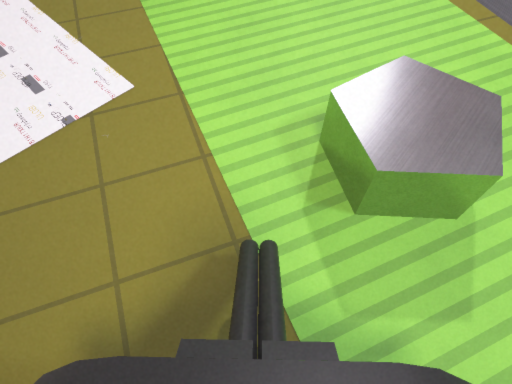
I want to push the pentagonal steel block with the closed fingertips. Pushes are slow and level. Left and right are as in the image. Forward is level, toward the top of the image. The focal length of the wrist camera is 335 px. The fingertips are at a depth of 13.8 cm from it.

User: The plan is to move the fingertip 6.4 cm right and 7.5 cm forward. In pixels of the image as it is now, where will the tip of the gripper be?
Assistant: [377, 120]

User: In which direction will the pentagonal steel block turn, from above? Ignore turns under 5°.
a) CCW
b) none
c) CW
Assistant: c

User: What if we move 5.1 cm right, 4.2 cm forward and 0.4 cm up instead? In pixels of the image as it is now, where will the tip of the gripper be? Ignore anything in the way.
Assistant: [366, 166]

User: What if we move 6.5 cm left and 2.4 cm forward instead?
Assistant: [114, 203]

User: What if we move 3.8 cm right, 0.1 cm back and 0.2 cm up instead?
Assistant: [352, 253]
